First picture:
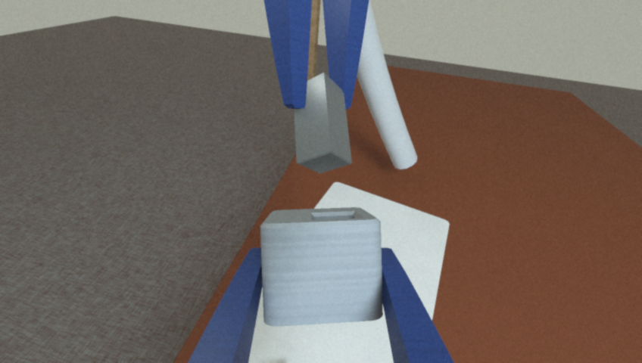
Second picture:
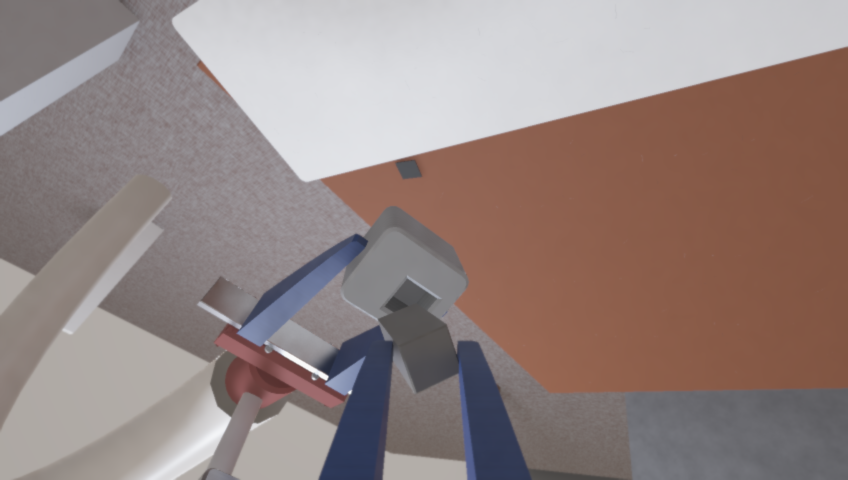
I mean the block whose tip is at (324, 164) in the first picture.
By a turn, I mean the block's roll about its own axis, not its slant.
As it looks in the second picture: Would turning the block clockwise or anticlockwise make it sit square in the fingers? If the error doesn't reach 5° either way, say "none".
clockwise
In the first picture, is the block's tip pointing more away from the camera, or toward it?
toward
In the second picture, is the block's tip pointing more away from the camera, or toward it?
away
